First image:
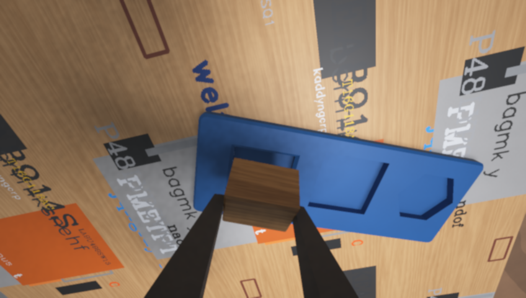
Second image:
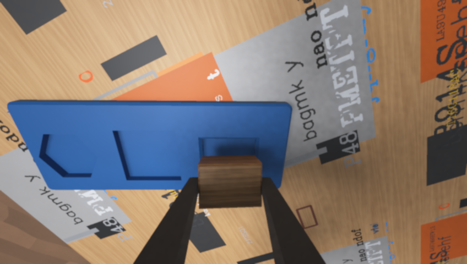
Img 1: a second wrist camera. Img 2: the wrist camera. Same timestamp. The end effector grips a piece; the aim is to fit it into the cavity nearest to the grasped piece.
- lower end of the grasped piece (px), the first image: [263, 176]
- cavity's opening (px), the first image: [261, 172]
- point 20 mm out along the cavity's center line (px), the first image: [261, 193]
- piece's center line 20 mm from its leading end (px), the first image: [258, 211]
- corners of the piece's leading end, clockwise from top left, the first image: [236, 157], [296, 169], [285, 192], [233, 182]
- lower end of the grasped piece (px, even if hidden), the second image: [228, 173]
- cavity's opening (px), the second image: [228, 157]
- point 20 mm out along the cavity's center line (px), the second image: [228, 176]
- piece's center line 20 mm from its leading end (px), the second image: [230, 184]
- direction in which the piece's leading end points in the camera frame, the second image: [-0.06, -0.06, 1.00]
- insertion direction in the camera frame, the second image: [-0.01, -0.41, 0.91]
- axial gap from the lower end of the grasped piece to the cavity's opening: 12 mm
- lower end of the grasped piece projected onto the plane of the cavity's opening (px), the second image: [229, 163]
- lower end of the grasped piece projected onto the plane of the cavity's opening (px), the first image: [262, 165]
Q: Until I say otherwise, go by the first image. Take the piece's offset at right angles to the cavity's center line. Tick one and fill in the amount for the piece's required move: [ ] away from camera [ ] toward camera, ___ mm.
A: Away from camera, 4 mm
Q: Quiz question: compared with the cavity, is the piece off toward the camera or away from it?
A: Toward it
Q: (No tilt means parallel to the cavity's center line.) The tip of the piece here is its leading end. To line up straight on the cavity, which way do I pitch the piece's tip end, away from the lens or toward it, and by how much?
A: Away from the lens, 20°
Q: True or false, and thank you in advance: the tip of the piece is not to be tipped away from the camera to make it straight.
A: False
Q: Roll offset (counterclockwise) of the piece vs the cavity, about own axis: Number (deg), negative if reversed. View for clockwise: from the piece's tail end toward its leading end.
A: 0
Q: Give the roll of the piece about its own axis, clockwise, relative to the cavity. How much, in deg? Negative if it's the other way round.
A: 0
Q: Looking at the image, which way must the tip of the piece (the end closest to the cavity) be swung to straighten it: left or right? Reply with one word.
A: left
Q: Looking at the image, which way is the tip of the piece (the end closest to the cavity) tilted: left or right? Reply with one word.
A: right
